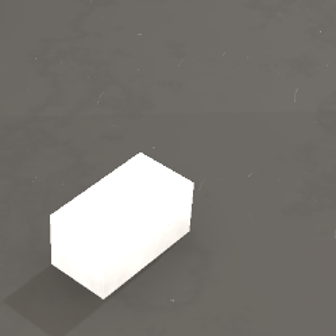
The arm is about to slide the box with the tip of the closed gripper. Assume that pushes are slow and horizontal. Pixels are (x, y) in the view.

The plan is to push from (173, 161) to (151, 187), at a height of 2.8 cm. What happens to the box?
It slides along with almost no turn.
